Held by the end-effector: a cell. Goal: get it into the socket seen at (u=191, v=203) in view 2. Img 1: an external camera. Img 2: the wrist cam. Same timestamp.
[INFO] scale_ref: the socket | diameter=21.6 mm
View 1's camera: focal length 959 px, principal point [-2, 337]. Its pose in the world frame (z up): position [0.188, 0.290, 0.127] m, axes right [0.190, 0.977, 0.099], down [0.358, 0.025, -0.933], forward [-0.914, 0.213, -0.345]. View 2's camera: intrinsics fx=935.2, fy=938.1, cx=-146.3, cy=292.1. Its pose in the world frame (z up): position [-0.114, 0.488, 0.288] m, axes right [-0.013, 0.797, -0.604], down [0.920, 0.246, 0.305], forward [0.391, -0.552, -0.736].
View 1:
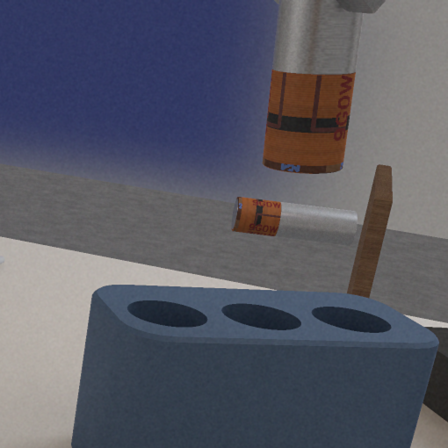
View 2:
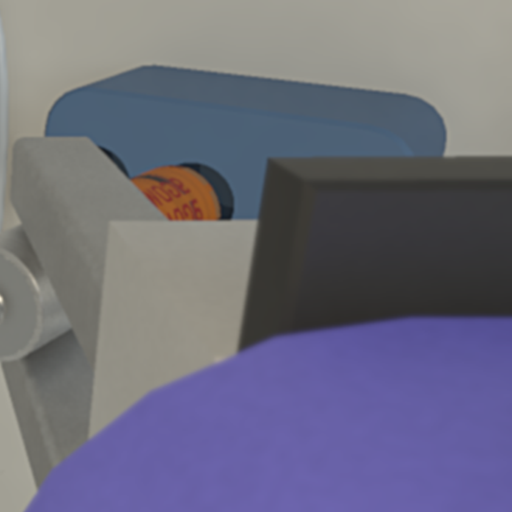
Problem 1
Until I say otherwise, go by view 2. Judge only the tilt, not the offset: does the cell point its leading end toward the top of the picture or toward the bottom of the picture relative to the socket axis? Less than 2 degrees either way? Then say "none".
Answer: none
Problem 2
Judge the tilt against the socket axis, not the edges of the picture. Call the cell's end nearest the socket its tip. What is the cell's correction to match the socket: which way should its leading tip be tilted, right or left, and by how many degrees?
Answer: Left, 6 degrees
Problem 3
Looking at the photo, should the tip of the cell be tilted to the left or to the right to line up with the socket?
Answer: To the left.
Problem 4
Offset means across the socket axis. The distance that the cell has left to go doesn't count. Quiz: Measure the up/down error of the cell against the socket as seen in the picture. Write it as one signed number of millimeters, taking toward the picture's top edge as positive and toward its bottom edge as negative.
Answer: +9.4 mm
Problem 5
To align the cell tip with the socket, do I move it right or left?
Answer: Left
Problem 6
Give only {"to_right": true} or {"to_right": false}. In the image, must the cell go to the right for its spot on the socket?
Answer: {"to_right": false}
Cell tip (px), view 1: [301, 166]
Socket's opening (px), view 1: [261, 316]
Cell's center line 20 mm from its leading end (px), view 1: [310, 91]
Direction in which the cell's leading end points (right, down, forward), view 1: [0.00, 0.93, 0.37]
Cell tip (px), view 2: [173, 212]
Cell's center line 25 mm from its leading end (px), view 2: [118, 239]
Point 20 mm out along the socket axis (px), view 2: [164, 222]
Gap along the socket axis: 40.1 mm
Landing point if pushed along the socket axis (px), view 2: [229, 173]
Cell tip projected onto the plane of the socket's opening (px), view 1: [272, 306]
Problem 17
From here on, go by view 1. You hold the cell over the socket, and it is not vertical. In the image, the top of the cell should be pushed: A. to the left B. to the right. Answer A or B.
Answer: B
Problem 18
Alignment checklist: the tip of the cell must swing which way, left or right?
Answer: left
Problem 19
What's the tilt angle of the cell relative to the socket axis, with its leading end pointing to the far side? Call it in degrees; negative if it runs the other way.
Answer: 3
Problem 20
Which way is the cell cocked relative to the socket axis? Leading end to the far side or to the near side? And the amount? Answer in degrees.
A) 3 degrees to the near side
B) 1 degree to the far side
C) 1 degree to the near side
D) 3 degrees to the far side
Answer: D
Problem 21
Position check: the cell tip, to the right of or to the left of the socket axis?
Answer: Right
